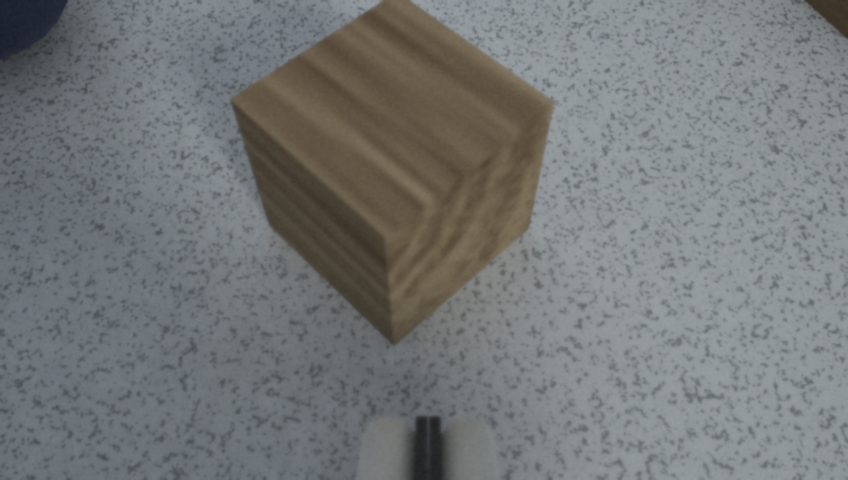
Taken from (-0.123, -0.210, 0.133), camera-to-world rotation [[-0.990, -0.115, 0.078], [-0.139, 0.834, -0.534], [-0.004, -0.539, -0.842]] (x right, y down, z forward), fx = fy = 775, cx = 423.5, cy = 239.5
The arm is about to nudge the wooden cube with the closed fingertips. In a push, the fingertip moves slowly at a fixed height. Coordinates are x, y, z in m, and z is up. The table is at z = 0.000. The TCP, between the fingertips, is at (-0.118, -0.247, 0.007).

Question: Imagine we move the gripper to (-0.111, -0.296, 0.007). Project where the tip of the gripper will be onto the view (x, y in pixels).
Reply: (425, 215)

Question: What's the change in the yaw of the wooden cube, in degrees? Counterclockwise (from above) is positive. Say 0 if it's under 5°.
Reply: 0
